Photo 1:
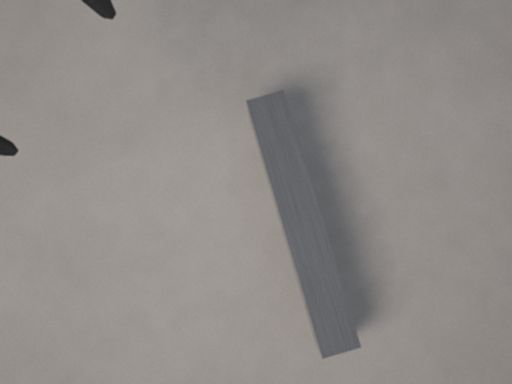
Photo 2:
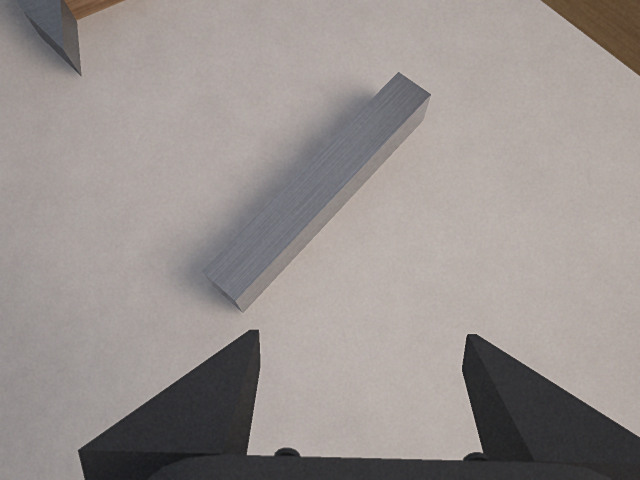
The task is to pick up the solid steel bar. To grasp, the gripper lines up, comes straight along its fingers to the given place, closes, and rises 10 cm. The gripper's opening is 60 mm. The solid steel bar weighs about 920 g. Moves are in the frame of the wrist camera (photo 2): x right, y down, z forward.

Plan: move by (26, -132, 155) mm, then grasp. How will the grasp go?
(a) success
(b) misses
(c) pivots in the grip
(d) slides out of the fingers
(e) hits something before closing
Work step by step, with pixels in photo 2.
Open fingertips: (334, 66) and (438, 68)
Their height above the table: 43 mm
Way in: clear.
Between the pads: nothing. They close 14 mm to the side of it.
Answer: b
